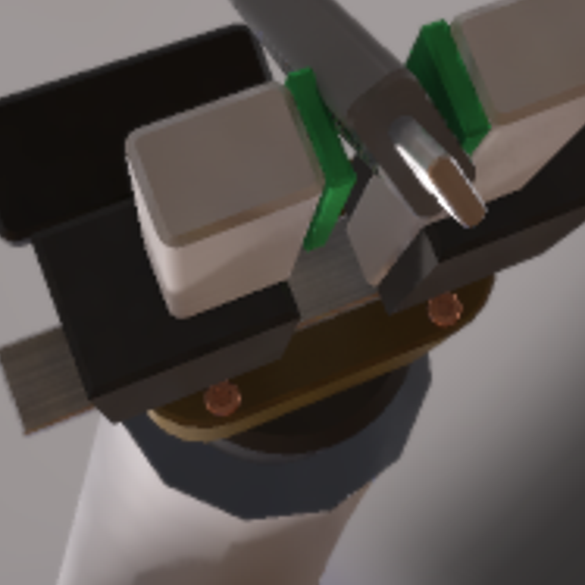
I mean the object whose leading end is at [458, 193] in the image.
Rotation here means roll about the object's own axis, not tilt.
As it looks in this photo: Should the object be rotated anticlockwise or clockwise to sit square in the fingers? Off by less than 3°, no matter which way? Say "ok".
Clockwise

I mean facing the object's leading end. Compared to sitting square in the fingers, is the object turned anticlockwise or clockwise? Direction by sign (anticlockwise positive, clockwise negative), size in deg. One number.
+19
